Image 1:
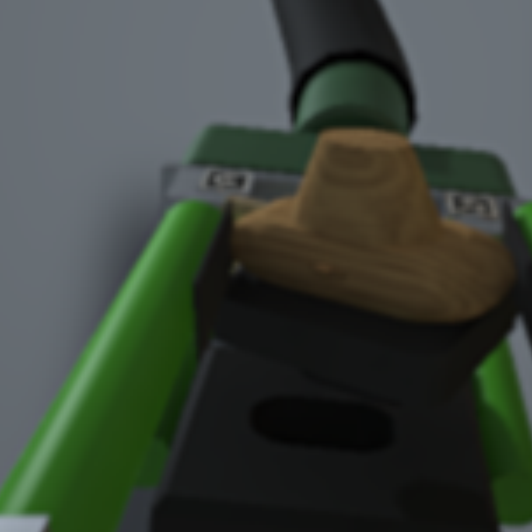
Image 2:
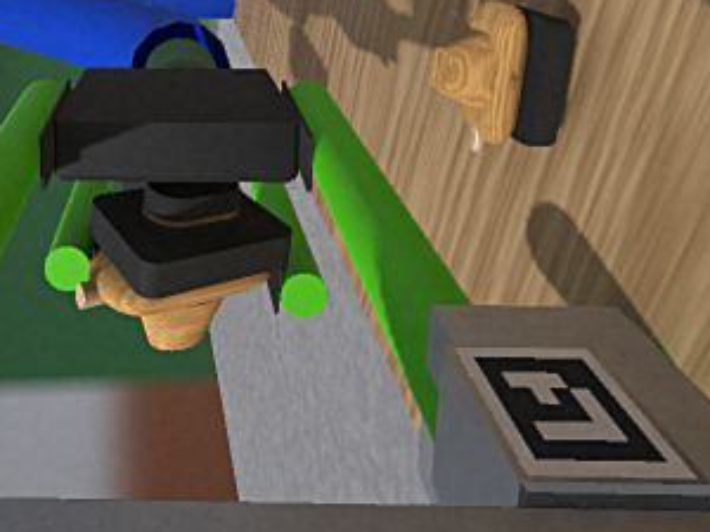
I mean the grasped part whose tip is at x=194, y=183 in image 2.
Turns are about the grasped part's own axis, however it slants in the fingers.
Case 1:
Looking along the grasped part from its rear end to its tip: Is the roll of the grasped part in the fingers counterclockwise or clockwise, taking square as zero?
Clockwise
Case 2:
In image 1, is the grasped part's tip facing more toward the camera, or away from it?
Away
